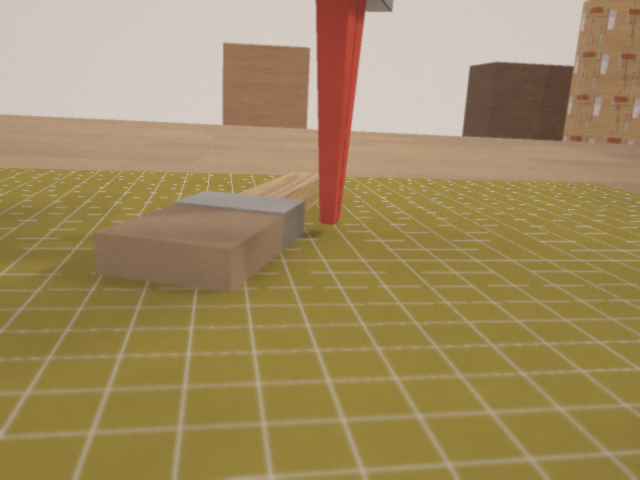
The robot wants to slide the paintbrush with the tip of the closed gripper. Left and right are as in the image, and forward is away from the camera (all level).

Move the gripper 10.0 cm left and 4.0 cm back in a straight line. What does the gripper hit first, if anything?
The paintbrush
